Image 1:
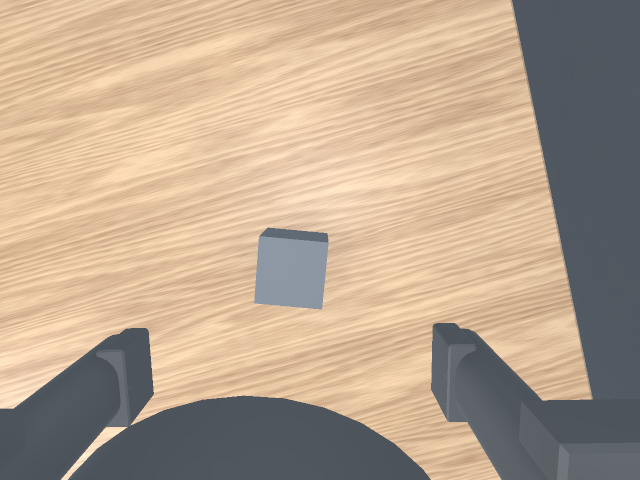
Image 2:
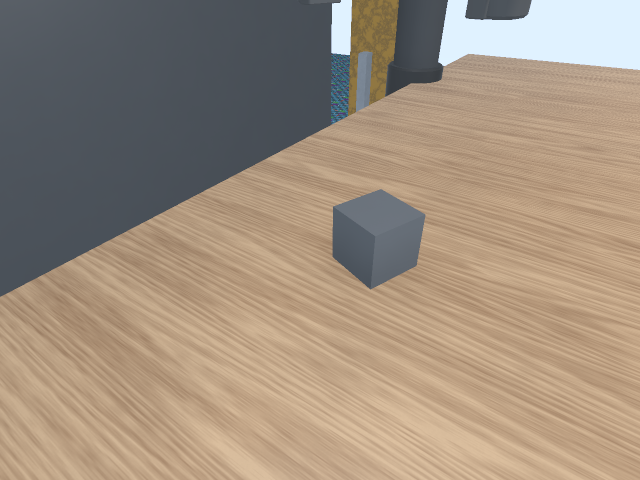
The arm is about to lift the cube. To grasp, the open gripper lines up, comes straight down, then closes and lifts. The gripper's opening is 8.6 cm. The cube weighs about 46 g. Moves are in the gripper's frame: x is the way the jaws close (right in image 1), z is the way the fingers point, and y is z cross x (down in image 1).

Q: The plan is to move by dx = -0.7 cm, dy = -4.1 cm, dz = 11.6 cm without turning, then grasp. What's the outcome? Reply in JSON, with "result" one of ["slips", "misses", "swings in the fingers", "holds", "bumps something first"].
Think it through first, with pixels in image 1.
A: Open fingertips: (214, 204) and (366, 201)
Their height above the table: 1.9 cm
Way in: clear.
Between the pads: nothing. They close 0.6 cm to the side of it.
Answer: {"result": "misses"}

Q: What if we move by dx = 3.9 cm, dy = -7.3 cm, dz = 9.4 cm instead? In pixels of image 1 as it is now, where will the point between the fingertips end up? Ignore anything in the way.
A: (377, 139)

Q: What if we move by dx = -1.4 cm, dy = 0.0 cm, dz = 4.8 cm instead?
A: (265, 311)

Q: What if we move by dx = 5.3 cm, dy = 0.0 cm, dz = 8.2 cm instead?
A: (408, 287)

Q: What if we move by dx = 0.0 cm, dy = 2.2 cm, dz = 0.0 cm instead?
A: (293, 425)

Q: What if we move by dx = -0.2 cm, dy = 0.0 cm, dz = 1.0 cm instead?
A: (288, 346)

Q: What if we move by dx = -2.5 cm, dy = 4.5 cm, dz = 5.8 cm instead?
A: (247, 397)

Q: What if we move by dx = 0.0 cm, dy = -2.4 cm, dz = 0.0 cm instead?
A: (289, 285)
